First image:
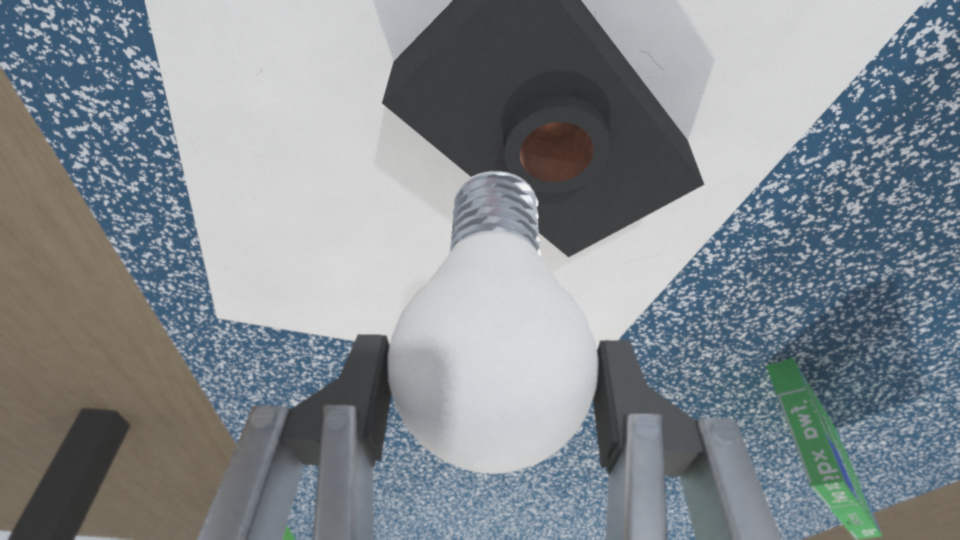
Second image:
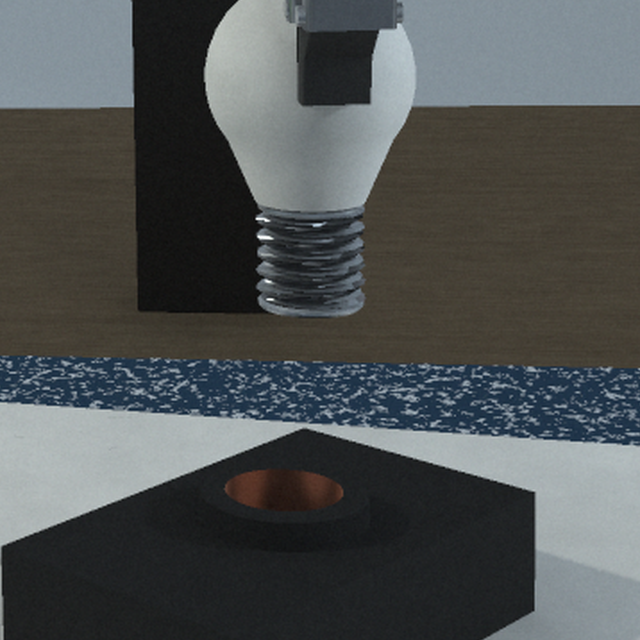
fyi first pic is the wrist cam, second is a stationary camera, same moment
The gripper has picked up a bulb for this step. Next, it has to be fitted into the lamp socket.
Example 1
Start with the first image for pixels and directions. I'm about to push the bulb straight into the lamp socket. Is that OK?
No. Move the bulb 21 mm right and 12 mm farther from the camera. Then slide it straight in.
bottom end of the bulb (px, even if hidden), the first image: [495, 201]
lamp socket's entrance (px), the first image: [556, 153]
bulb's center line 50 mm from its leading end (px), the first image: [492, 340]
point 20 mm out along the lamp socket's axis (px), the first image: [560, 189]
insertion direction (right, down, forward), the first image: [0.03, -0.77, 0.64]
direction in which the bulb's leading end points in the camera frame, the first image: [0.03, -0.77, 0.64]
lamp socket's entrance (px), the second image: [283, 489]
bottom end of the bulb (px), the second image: [310, 305]
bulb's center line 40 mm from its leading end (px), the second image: [309, 142]
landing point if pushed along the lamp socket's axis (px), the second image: [311, 456]
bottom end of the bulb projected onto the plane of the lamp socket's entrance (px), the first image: [497, 129]
